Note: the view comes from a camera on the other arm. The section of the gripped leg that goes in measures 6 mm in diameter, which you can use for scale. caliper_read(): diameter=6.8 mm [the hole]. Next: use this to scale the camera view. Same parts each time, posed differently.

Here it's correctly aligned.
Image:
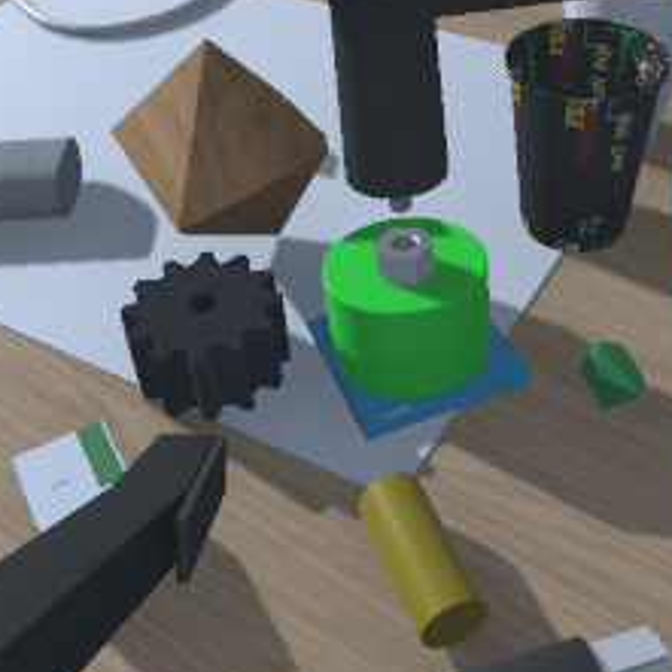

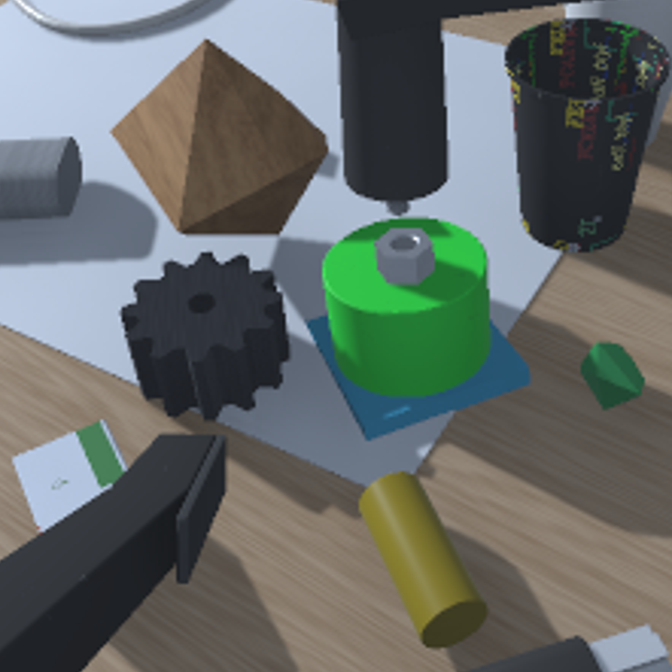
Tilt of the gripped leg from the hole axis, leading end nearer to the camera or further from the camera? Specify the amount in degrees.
further, 1 degree
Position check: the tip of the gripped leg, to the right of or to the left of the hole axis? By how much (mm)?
left, 0.6 mm
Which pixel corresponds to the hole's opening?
[403, 242]
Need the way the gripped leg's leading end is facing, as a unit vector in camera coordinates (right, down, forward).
[0.03, 0.83, 0.56]

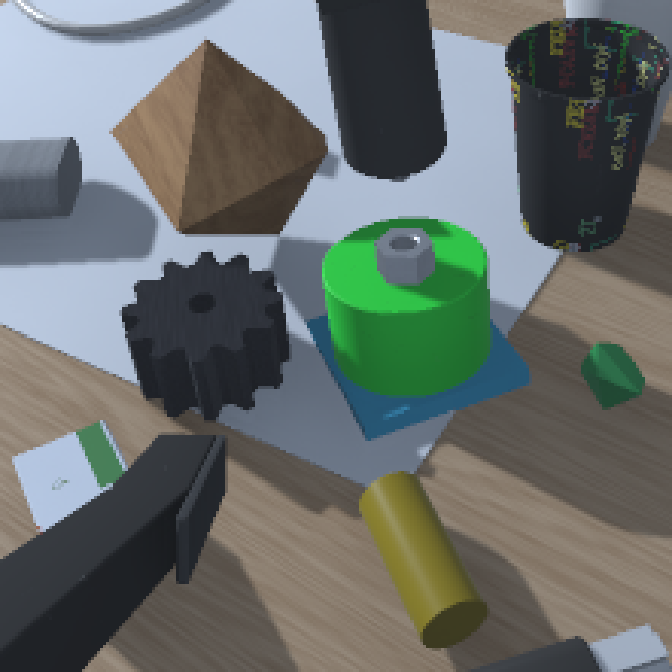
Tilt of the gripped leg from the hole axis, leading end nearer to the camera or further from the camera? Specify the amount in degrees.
further, 10 degrees
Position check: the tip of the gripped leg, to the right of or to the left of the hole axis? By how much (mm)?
right, 0.5 mm
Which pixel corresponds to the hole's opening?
[403, 242]
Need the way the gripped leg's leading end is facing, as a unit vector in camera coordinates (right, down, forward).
[0.11, 0.71, 0.69]

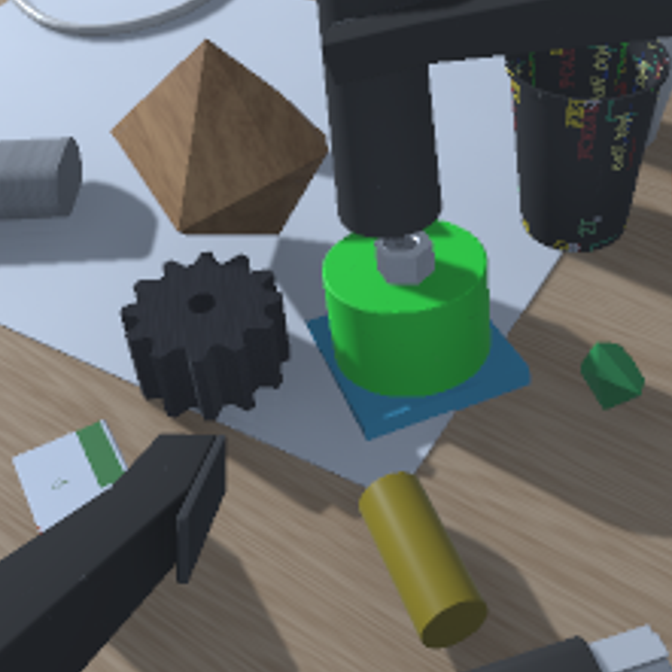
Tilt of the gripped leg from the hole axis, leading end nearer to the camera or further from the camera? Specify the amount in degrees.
0 degrees
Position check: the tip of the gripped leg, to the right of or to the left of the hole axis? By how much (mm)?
left, 2.6 mm
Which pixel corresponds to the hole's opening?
[403, 242]
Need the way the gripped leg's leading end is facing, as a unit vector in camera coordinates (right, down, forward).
[0.07, 0.83, 0.55]

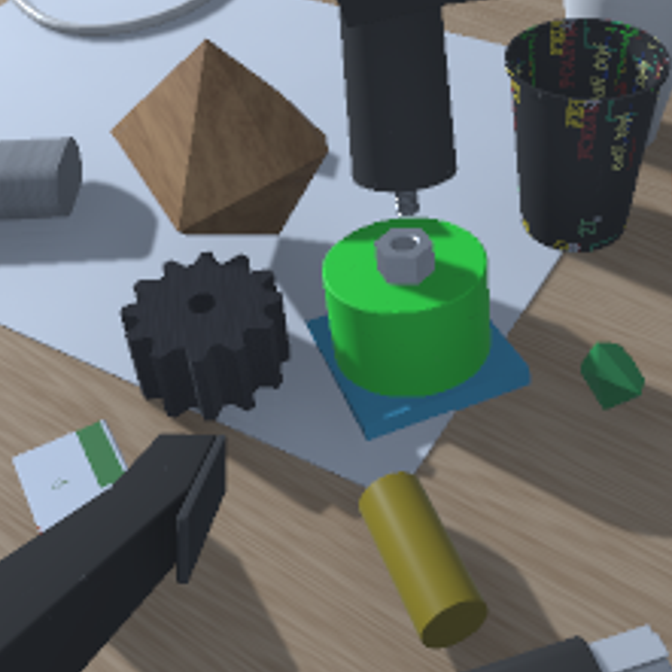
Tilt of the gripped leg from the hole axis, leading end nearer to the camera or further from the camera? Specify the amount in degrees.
nearer, 10 degrees
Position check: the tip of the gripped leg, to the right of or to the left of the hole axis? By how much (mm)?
right, 1.8 mm
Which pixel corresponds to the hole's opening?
[403, 242]
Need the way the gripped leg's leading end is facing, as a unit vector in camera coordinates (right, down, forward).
[0.08, 0.91, 0.40]

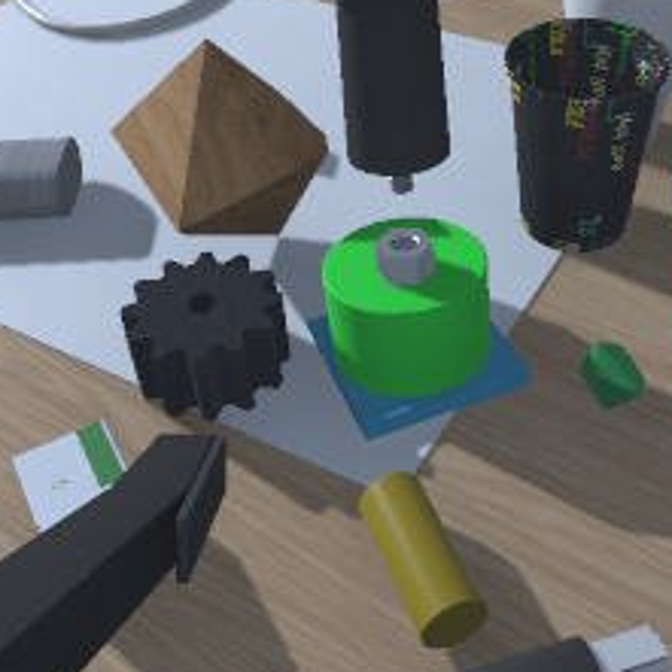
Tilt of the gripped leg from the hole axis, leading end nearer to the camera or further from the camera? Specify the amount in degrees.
nearer, 3 degrees
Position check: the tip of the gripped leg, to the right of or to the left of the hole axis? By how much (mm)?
right, 0.8 mm
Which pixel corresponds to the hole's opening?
[403, 242]
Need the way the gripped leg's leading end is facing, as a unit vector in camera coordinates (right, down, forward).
[0.07, 0.86, 0.50]
